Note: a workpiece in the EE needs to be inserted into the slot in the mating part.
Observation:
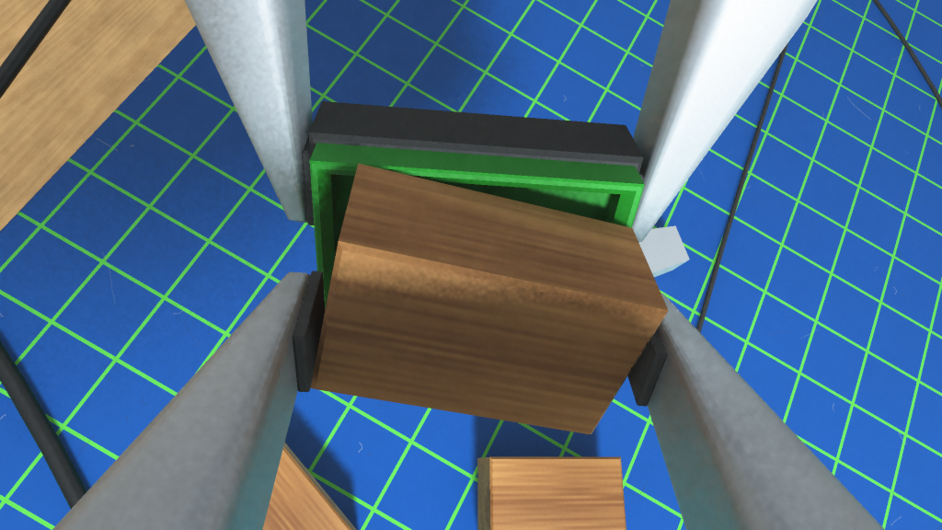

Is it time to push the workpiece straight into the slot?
No. Roll the workpiece 11° counterclockwise, as seen from its rear end. Move the workpiece 1.2 mm left. Then push it straight in.
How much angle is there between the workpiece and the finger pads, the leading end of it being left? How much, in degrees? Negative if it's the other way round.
0
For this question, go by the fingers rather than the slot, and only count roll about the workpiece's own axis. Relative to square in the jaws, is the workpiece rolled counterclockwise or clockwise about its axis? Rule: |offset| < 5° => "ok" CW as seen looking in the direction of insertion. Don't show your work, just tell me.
clockwise
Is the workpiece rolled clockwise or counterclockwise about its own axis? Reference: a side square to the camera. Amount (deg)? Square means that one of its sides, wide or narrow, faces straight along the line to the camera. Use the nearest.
clockwise, 19°
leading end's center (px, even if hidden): [476, 262]
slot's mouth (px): [470, 263]
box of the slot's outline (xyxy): [329, 179, 623, 331]
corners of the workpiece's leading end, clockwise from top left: [362, 166], [625, 228], [568, 339], [337, 294]
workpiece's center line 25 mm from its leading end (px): [482, 353]
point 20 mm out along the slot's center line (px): [473, 333]
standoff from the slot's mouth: 0.1 mm
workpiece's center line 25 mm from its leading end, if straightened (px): [482, 353]
